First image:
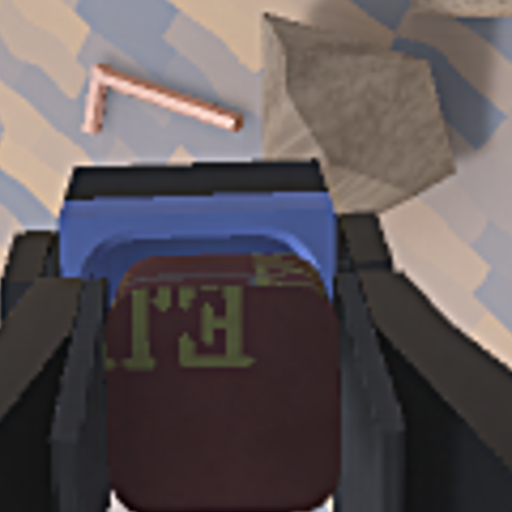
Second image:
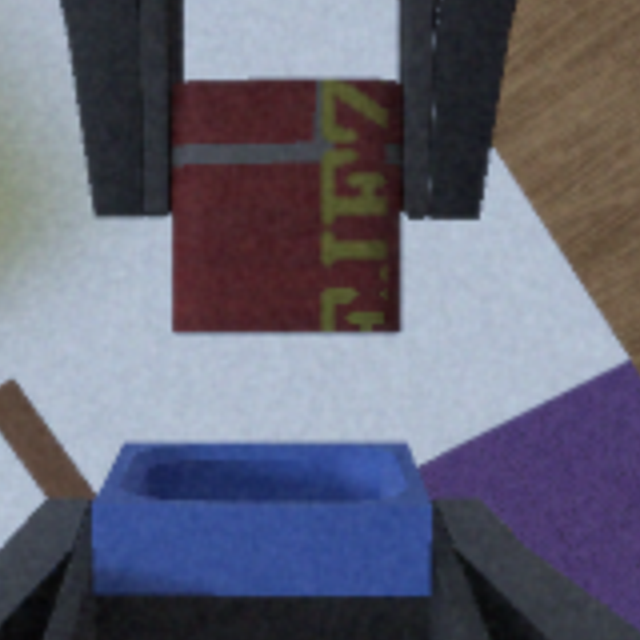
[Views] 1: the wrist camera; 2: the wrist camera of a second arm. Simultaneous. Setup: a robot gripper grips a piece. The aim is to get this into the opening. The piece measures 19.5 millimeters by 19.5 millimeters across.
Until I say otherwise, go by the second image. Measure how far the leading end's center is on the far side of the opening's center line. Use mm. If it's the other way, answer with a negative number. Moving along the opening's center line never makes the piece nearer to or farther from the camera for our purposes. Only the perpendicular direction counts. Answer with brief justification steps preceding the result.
The second image: leading end at [288, 333], opening at [264, 470]
The first image: leading end at [222, 356], opening at [201, 344]
Let g be the gap along the axis, d the offset away from the second image's camera, and s the offset to the right in the second image
s ≈ 2.1 mm
In the second image it looks 12.2 mm out along the axis: 0.98 g + 0.2 d = 12.2
In the first image it looks 1.2 mm out along the axis: 0.31 g - 0.95 d - 0.03 s = 1.2
Solving: g = 11.9 mm, d = 2.6 mm
Final answer: 2.6
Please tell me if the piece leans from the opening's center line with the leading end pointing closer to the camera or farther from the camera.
closer
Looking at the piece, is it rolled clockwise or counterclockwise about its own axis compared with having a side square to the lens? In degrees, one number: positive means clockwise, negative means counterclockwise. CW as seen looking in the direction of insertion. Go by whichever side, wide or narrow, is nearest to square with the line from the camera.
1
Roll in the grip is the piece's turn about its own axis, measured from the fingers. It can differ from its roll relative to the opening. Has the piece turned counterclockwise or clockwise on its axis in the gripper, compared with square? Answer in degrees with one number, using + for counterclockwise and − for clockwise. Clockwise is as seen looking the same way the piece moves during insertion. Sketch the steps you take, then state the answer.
Across its leading end, its midline runs from [178, 333] to [398, 333]
Square in the fingers, that would run from [178, 333] to [398, 333]
So it's rolled about 0°
Final answer: 0
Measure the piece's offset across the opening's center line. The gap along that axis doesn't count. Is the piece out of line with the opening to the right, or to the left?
right
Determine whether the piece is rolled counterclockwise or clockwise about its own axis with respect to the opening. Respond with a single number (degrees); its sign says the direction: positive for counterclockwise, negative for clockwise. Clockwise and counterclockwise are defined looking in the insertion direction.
-1
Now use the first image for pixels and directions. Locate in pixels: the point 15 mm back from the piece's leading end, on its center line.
[223, 388]
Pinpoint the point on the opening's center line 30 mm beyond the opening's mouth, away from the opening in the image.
[202, 452]
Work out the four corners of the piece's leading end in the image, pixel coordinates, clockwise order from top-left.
[116, 256], [324, 252], [326, 455], [121, 459]
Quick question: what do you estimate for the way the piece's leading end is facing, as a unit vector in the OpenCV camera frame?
[-0.03, -0.12, 0.99]
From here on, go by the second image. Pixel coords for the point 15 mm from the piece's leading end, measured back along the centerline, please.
[288, 161]
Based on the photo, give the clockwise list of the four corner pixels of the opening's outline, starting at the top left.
[150, 446], [380, 448], [395, 498], [129, 497]
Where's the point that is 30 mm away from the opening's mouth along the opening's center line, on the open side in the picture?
[265, 123]
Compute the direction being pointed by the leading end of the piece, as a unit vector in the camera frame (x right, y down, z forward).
[0.00, 1.00, 0.10]
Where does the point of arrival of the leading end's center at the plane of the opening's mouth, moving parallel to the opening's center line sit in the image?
[287, 465]
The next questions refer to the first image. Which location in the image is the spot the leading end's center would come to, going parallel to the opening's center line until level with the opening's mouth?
[220, 319]
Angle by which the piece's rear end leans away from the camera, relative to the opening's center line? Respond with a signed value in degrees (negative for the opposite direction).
-8
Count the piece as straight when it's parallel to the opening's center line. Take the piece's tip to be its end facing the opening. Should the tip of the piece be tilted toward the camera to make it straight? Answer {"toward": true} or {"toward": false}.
{"toward": true}
